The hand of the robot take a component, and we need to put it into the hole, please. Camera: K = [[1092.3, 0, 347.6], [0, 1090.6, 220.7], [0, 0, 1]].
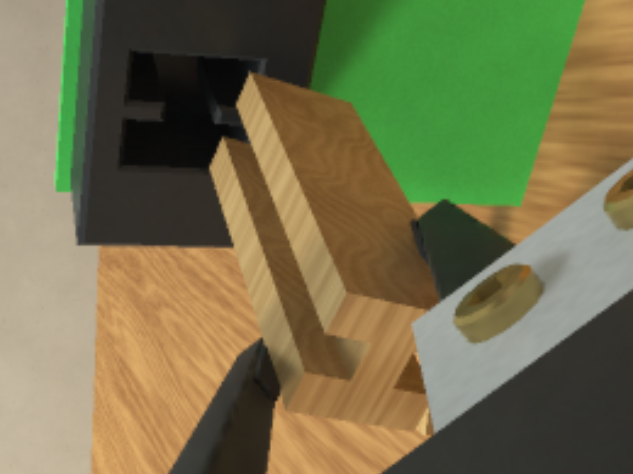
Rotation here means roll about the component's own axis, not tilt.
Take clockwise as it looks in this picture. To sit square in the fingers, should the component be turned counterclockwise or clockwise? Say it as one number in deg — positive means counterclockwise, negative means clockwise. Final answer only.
-31
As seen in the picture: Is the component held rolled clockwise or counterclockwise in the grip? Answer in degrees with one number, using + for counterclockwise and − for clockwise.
31
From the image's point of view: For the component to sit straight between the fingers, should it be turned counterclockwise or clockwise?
Clockwise
